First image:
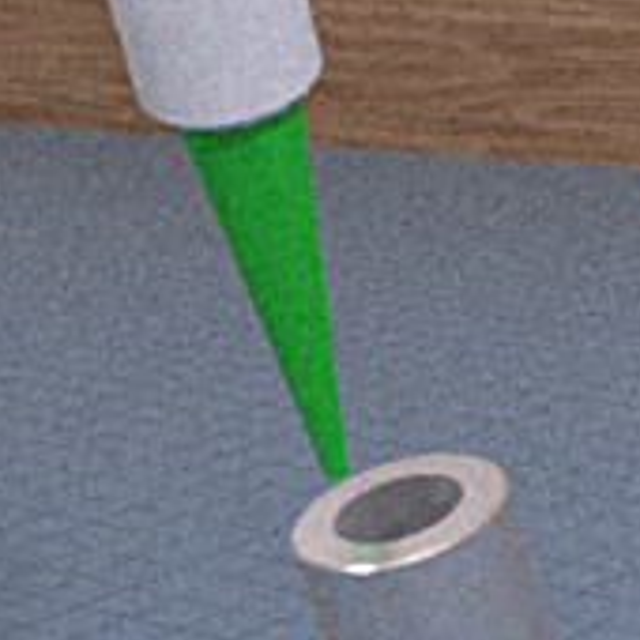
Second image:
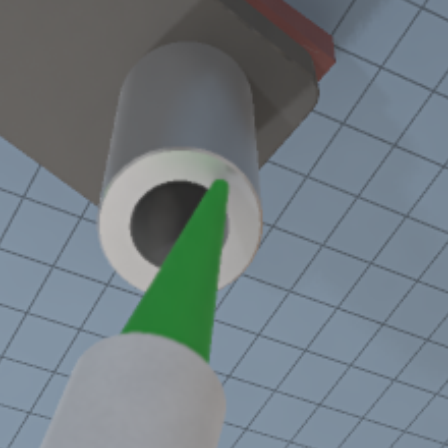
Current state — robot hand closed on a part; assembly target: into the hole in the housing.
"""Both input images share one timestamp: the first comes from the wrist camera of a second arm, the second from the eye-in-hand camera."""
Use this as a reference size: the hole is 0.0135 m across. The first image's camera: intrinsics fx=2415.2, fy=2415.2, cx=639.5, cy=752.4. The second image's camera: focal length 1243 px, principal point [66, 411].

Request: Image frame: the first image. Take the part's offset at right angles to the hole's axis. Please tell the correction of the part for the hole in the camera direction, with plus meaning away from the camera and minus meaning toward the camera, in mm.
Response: -7.2 mm
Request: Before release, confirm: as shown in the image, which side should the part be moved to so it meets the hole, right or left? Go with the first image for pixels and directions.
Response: Right
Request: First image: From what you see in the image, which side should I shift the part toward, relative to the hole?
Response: The right
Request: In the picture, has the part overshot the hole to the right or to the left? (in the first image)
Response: It has overshot to the left.
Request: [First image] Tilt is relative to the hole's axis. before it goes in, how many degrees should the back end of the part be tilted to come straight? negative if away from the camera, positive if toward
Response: -11.8°
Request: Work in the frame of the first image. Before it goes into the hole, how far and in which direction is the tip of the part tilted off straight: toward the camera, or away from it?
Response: 11.8° away from the camera
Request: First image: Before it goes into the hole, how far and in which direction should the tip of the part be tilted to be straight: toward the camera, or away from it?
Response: 11.8° toward the camera
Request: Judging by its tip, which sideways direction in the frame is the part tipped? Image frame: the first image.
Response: Left
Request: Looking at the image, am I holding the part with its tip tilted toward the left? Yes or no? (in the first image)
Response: Yes
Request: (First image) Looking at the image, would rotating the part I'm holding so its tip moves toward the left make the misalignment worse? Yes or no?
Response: Yes
